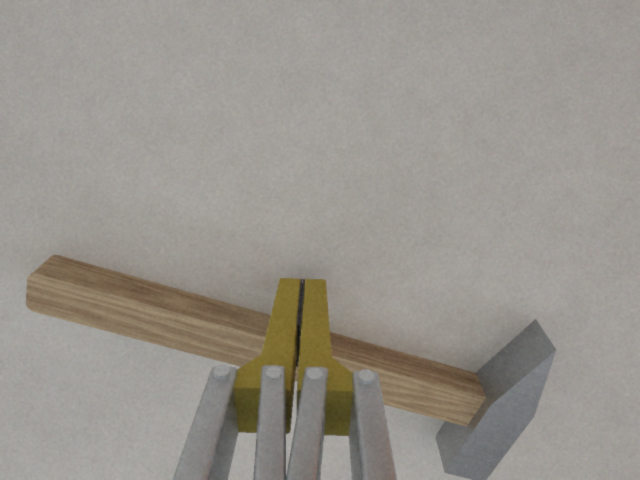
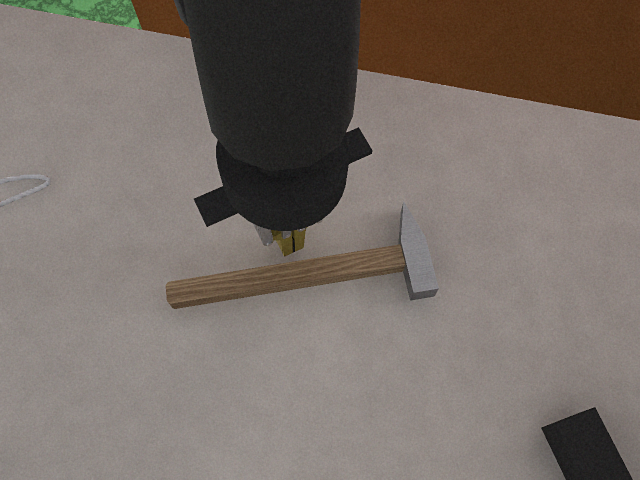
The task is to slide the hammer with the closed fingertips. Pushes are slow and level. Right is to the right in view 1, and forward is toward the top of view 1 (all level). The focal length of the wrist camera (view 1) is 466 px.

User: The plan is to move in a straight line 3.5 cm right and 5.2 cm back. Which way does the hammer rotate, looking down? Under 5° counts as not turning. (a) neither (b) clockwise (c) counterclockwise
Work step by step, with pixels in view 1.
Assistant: The push goes from (302, 298) to (383, 396).
In view 1, it goes mostly down.
The center of mass is at (461, 404).
The push's line passes left of the center of mass.
Pushing down, left of the center of mass, turns it counterclockwise.
Answer: c

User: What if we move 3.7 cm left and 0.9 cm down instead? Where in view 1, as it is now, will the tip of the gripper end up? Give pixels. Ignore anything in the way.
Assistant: (215, 286)
